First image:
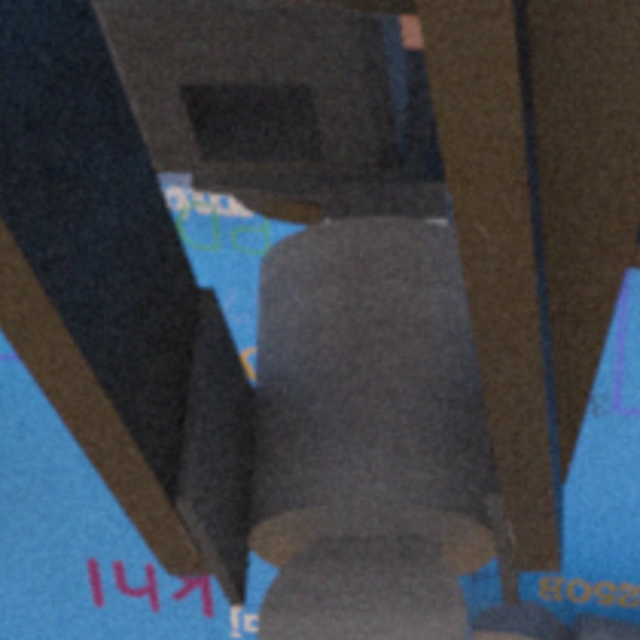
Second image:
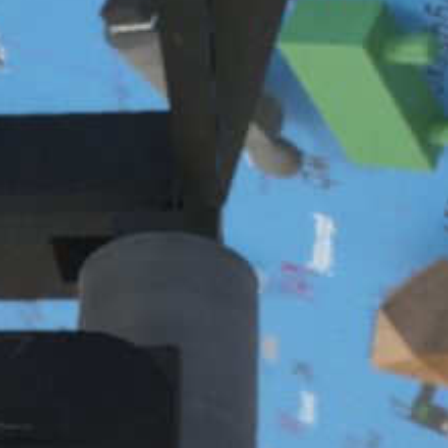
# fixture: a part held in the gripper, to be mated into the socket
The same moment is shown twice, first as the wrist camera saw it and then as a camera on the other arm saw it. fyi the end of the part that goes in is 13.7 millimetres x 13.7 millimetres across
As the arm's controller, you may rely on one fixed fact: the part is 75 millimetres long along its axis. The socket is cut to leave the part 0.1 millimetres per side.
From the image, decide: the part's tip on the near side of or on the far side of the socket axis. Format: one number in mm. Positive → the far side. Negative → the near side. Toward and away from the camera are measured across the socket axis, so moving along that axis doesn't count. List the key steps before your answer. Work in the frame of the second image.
The second image: tip at x=170, y=235, socket at x=103, y=259
The first image: tip at x=393, y=216, socket at x=254, y=123
Let g be the gap along the axis, d the offset away from the second image's camera, and s the offset to the right in the second image
s ≈ 9.4 mm
In the second image it looks -3.7 mm out along the axis: 0.87 g + 0.49 d - 0.01 s = -3.7
In the first image it looks 16.5 mm across the axis (right is positive): -0.99 d + 0.11 s = 16.5
Solving: g = 4.7 mm, d = -15.6 mm
=> -15.6
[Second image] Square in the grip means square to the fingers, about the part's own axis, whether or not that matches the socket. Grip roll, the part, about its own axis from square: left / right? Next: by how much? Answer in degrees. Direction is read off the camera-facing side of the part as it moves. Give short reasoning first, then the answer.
Across its tip, its midline runs from x=122, y=237 to x=218, y=233
Square in the fingers, that would run from x=122, y=237 to x=218, y=233
So it's rolled about 0°
=> 0 degrees
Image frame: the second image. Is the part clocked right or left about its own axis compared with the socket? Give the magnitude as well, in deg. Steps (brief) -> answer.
Across its tip, its midline runs from x=122, y=237 to x=218, y=233
Matched to the socket, that would run from x=122, y=236 to x=218, y=234
So it's rolled about 2° left
=> 2 degrees left
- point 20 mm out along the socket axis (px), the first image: x=238, y=278
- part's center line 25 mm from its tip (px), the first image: x=381, y=410
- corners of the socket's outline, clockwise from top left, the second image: x=49, y=236, x=146, y=234, x=154, y=281, x=62, y=283
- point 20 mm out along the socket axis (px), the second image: x=96, y=386
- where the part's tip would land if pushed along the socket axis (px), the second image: x=171, y=205
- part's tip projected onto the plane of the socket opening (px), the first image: x=395, y=181
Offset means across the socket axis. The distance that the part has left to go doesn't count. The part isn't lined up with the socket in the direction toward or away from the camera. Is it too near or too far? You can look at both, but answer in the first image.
Too far
